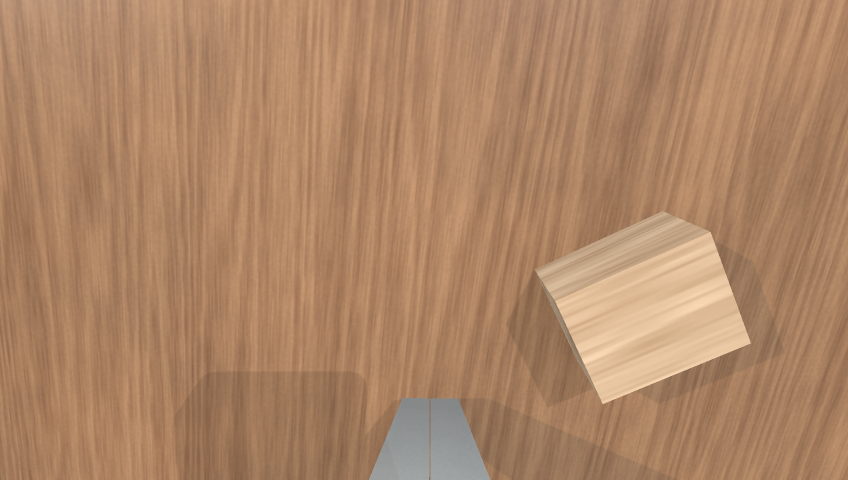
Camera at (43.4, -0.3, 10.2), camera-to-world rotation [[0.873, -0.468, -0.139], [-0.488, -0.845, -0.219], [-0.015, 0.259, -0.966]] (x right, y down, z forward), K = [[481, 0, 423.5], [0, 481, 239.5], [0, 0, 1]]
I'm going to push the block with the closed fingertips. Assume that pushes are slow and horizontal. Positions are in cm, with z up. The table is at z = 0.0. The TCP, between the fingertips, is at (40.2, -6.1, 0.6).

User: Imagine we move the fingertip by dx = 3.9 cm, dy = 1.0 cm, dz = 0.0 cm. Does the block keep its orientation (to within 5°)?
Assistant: No
